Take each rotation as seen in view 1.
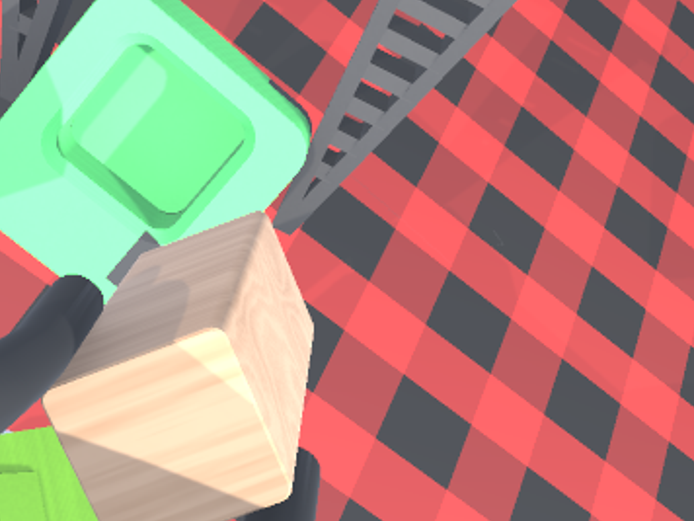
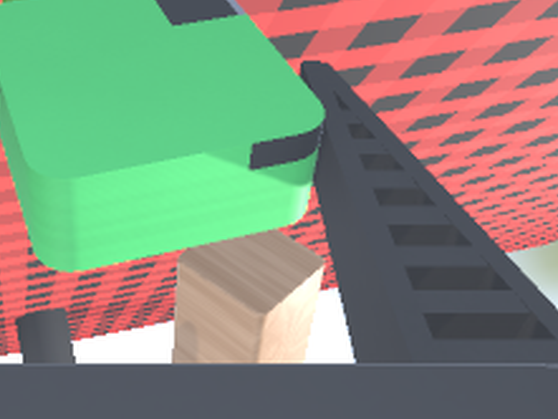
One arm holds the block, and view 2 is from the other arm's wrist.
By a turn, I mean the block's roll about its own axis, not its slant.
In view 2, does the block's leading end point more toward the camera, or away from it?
toward

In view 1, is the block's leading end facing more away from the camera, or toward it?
away

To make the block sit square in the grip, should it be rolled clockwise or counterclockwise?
counterclockwise

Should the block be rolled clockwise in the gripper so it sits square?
no
